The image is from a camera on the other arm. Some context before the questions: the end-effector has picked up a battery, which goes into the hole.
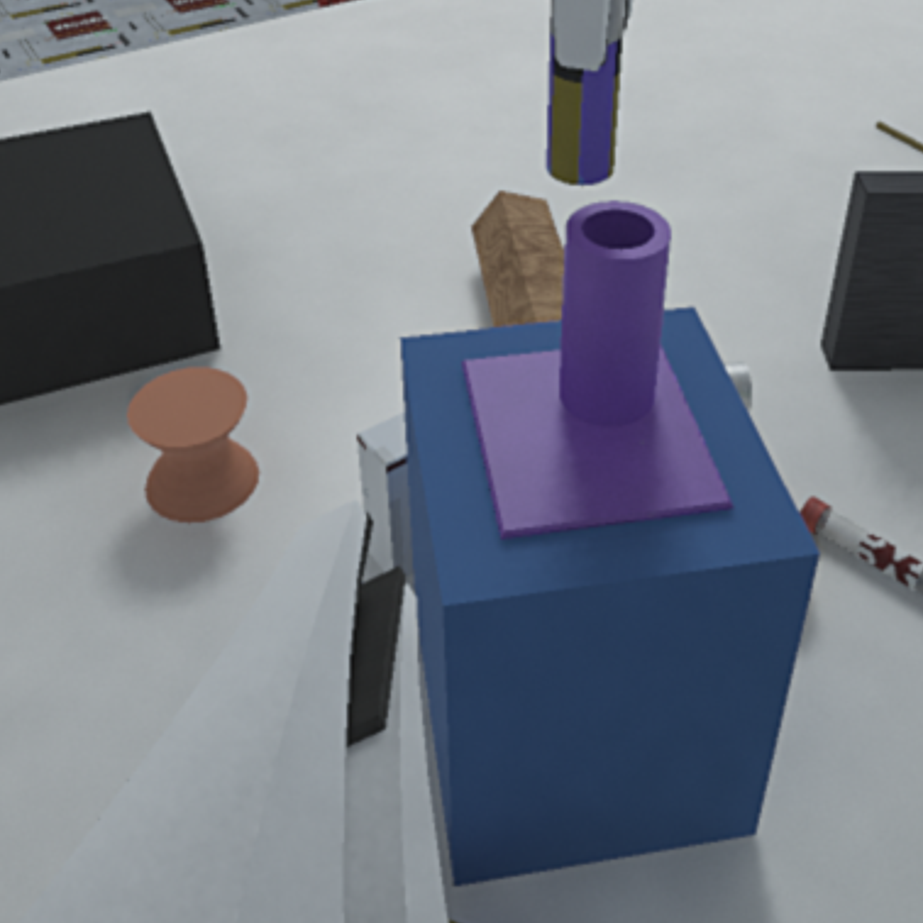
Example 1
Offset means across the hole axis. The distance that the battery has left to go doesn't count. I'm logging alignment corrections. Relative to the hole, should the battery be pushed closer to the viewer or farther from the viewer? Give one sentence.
It should be pushed closer to the viewer.

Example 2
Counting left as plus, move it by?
-8.6 mm

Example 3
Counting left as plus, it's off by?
8.6 mm

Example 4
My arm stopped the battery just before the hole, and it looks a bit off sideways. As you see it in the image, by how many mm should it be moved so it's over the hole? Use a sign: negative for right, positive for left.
-8.6 mm
